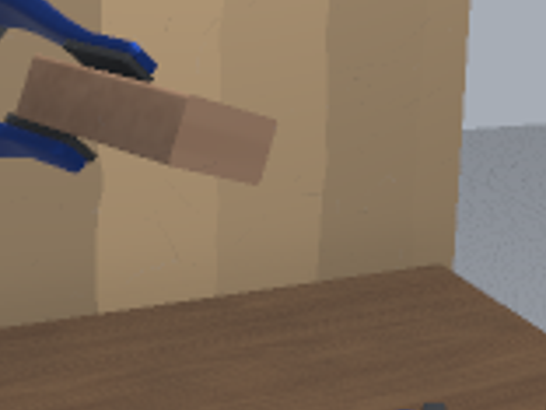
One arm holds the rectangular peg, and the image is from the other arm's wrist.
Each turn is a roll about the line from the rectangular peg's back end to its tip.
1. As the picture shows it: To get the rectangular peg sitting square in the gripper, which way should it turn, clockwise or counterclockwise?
Clockwise
